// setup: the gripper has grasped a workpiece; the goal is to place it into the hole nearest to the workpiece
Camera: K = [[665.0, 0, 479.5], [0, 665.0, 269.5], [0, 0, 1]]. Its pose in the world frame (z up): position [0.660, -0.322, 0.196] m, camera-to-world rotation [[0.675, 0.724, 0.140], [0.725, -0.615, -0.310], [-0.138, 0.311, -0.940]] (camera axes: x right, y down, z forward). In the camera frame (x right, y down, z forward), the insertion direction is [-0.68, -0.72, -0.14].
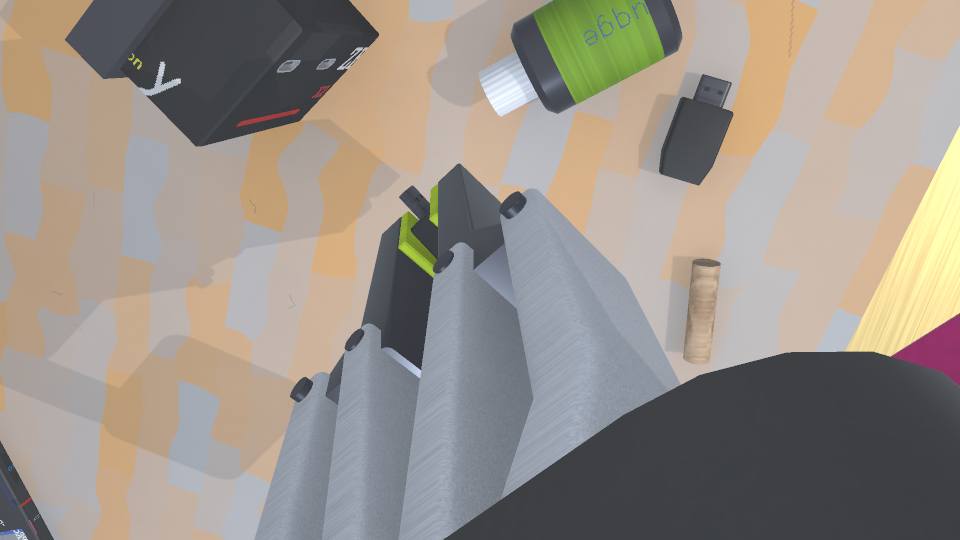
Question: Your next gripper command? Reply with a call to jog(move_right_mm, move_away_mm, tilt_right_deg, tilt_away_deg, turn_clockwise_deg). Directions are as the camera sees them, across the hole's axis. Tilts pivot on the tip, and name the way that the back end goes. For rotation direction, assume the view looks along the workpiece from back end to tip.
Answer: jog(-0.1, -0.1, 0, 0, 0)
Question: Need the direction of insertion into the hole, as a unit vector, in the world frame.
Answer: [-1.00, 0.00, 0.00]
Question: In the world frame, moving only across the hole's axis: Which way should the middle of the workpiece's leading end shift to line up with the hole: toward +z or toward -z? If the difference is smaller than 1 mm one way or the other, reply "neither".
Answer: neither
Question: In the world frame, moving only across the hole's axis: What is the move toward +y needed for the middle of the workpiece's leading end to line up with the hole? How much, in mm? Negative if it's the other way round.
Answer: -0.1
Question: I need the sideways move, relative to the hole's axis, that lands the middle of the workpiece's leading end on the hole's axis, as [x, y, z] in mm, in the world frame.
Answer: [0.0, -0.1, 0.1]
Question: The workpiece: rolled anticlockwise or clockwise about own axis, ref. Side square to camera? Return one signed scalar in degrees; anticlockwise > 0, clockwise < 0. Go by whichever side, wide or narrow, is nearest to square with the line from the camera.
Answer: 18
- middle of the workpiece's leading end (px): (405, 190)
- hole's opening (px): (288, 66)
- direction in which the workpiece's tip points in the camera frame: [-0.67, -0.73, -0.14]
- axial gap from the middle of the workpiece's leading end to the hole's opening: 37.3 mm
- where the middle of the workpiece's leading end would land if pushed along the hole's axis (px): (289, 65)
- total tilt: 0°
